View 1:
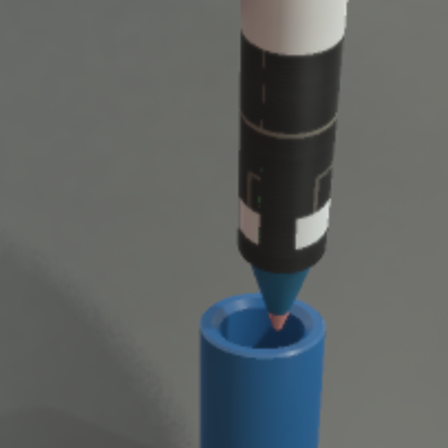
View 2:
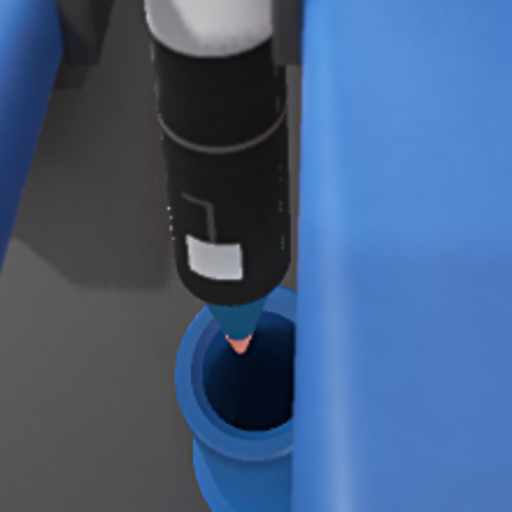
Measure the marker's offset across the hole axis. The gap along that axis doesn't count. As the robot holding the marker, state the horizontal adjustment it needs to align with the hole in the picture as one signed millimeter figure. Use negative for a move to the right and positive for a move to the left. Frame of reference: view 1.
+2.2 mm

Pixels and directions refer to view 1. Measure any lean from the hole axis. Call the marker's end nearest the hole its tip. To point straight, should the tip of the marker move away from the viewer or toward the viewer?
toward

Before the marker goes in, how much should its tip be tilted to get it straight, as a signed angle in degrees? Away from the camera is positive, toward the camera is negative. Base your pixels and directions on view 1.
-16°

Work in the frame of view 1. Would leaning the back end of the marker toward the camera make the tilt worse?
Yes

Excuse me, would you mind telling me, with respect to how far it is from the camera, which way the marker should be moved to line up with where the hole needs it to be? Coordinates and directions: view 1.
Farther from the camera

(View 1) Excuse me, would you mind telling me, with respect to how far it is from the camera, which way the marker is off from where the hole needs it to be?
Too near the camera

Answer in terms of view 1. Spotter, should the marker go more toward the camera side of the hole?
No
